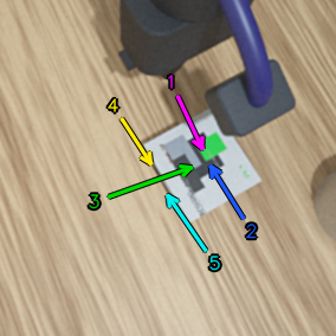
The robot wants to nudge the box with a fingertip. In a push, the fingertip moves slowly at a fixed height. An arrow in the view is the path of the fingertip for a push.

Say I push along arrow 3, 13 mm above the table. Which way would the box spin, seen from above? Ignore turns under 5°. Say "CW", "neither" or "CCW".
neither
